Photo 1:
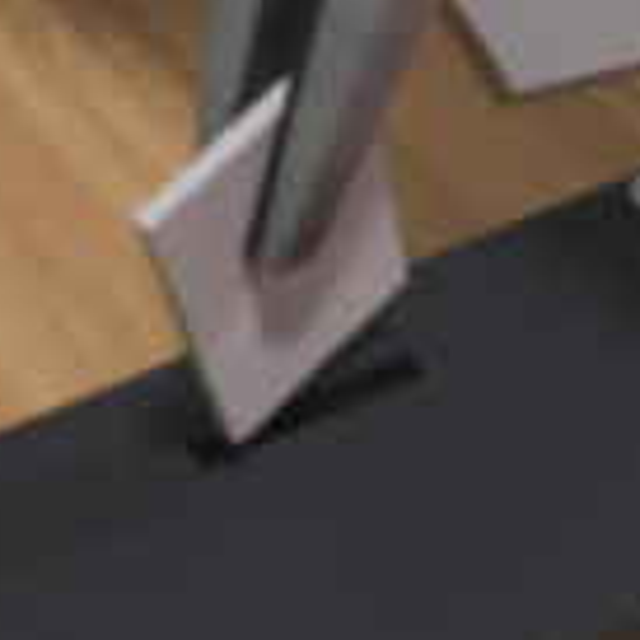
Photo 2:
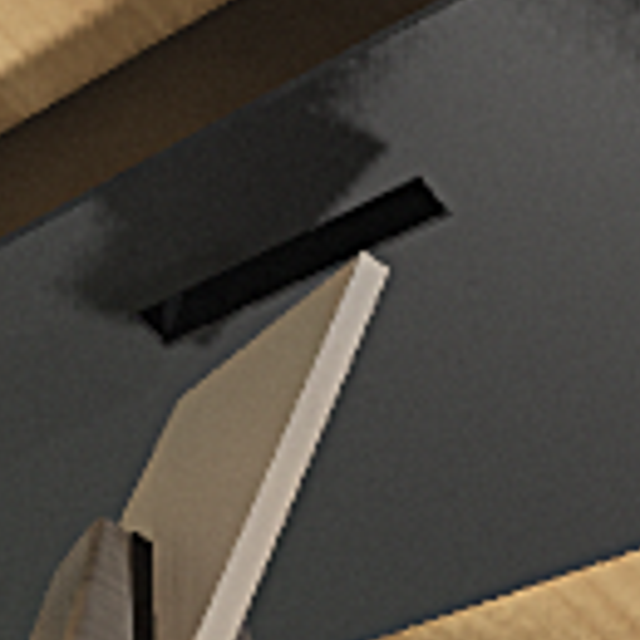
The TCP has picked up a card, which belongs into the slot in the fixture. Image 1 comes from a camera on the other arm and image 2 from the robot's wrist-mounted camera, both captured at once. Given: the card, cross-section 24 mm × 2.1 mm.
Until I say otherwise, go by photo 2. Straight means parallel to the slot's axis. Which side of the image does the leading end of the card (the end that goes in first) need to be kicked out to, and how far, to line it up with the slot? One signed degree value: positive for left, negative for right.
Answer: 7°
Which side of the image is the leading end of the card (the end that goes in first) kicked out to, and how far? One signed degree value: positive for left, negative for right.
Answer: -7°
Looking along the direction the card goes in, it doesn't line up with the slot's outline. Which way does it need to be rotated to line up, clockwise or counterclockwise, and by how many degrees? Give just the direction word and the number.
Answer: clockwise 17
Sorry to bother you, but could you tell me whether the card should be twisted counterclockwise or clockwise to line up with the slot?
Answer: Clockwise
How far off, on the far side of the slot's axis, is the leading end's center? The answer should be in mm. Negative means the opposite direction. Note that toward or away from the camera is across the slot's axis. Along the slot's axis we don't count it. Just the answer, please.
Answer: -0.5
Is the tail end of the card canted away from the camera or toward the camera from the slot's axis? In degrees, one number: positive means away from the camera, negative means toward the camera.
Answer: 8
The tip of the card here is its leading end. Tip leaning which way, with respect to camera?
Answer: Toward the camera.
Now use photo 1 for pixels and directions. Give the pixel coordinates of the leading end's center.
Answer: (316, 355)
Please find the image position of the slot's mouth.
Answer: (308, 407)
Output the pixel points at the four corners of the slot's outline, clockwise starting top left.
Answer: (186, 443), (408, 349), (425, 372), (202, 468)
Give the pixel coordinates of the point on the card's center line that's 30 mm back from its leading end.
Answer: (252, 142)
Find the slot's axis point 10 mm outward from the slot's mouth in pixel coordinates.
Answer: (307, 342)
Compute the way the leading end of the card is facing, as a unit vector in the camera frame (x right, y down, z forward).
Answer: [0.14, 0.48, 0.87]
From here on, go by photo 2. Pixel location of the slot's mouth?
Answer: (285, 267)
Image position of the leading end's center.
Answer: (278, 336)
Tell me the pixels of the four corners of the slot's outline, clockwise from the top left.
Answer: (137, 316), (418, 179), (446, 214), (166, 346)
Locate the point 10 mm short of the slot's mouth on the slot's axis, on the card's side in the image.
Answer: (260, 360)
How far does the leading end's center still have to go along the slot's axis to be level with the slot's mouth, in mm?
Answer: 7.8 mm
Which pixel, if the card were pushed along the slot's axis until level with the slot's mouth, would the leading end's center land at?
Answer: (297, 265)
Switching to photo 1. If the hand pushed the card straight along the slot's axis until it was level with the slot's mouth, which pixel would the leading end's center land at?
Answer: (316, 405)
